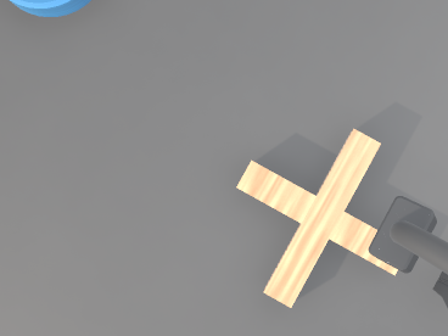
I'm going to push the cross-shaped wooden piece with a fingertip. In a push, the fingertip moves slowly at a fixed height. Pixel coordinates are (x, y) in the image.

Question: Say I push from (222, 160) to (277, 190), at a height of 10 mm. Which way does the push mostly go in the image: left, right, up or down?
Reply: right

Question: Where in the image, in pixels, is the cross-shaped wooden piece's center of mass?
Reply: (321, 217)

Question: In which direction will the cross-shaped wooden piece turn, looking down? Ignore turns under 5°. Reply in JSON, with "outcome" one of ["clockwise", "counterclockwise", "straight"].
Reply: {"outcome": "straight"}
